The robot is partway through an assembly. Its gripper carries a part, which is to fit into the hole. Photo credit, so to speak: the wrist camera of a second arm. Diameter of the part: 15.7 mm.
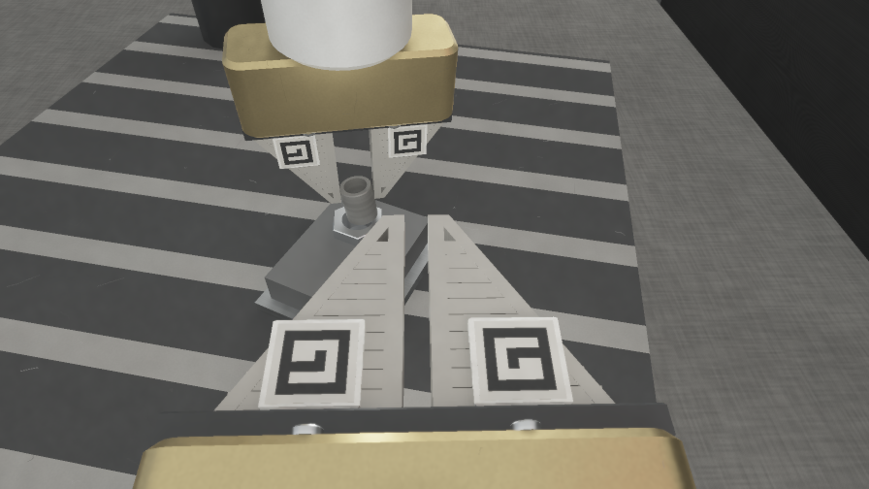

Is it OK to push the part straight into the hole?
Not yet. Tilt the part's upper end 6 deg right, pivoting on its bottom. Move the part 2.6 mm left and 1.9 mm closer to the camera. Then guide it straight in.

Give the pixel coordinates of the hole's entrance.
x=357, y=218

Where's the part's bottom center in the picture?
x=362, y=214

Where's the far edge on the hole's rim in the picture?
x=356, y=208

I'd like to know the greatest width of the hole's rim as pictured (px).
32 px

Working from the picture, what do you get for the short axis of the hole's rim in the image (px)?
22 px

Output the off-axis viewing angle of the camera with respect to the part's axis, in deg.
48 deg

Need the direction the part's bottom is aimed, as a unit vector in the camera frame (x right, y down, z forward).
[0.08, 0.68, 0.73]

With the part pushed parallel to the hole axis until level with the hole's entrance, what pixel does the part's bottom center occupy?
x=362, y=215

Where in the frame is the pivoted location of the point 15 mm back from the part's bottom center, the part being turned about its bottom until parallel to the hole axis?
x=360, y=191

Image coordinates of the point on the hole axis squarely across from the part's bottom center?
x=357, y=217
